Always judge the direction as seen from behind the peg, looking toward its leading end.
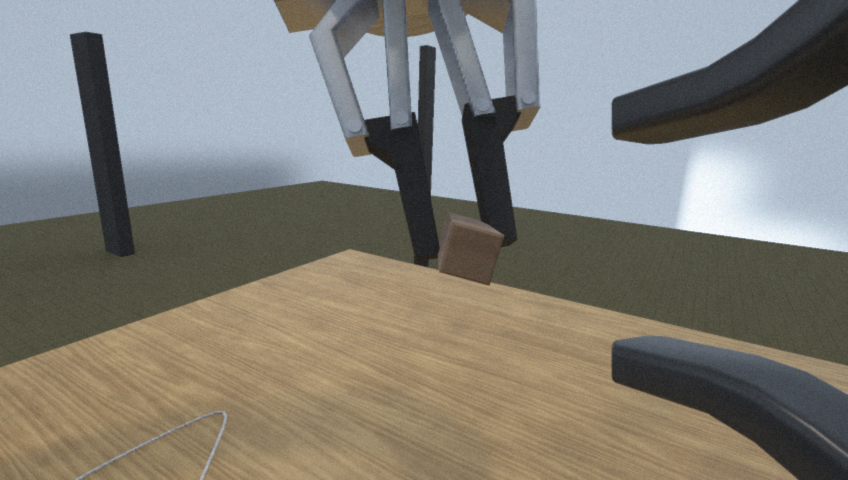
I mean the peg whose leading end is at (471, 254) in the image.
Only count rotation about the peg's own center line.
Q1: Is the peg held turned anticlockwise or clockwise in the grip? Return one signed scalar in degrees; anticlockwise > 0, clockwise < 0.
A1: +24.5

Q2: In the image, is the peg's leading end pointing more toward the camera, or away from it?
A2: Toward

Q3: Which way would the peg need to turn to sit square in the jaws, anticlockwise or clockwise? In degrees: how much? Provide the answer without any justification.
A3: 24.5° clockwise
